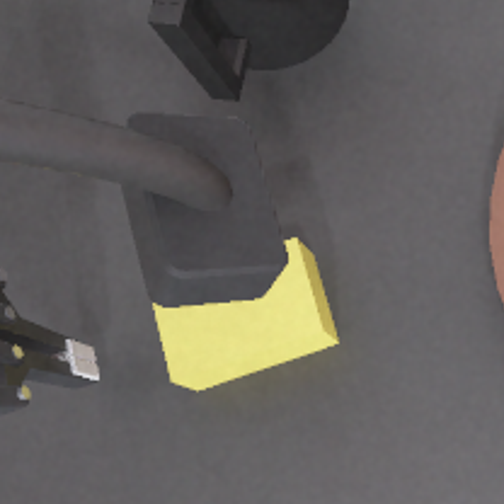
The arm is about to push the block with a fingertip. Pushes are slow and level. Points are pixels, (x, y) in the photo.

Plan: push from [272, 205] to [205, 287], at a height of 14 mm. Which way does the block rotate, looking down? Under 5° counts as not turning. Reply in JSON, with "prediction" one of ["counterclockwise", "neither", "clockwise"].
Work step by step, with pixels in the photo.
In the photo, it goes mostly down.
The center of mass is at [246, 314].
The push's line passes left of the center of mass.
Pushing down, left of the center of mass, turns it counterclockwise.
Answer: {"prediction": "counterclockwise"}
